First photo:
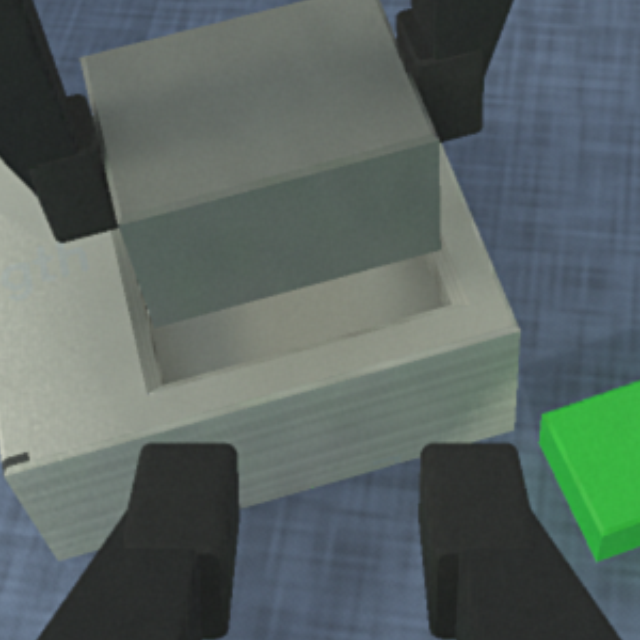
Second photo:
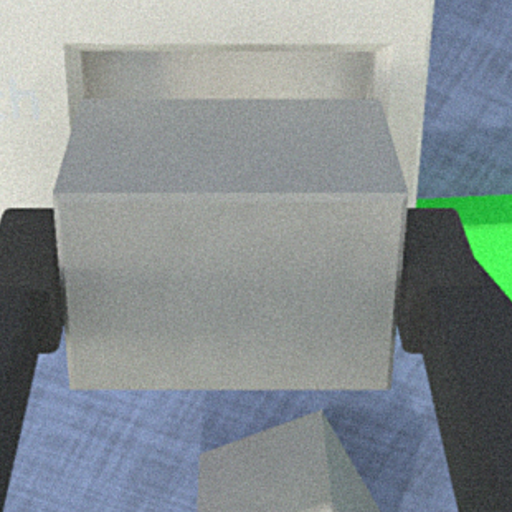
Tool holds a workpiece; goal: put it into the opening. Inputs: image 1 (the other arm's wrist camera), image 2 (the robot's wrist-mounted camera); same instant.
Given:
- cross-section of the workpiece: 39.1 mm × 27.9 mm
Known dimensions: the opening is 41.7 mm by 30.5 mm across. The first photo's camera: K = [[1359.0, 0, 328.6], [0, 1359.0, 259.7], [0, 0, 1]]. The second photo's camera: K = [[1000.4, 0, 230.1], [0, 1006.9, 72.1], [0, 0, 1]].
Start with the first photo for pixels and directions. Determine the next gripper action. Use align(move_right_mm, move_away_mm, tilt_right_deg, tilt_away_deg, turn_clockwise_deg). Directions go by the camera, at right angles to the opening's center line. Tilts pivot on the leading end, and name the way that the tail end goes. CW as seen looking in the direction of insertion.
align(-0.3, 0.0, 0, 0, 0)
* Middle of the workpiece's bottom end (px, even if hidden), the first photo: (274, 210)
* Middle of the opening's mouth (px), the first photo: (279, 250)
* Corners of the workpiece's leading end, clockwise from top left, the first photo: (123, 173), (378, 107), (434, 250), (159, 325)
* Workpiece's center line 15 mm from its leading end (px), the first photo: (261, 141)
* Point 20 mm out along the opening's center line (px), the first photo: (262, 163)
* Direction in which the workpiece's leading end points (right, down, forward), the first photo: [0.08, 0.56, 0.82]
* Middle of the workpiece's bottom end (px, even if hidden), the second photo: (230, 188)
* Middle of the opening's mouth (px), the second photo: (228, 153)
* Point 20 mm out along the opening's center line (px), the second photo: (227, 231)
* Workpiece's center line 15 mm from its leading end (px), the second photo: (230, 252)
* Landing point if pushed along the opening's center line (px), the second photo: (230, 153)
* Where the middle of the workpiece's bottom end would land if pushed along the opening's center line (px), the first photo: (281, 250)
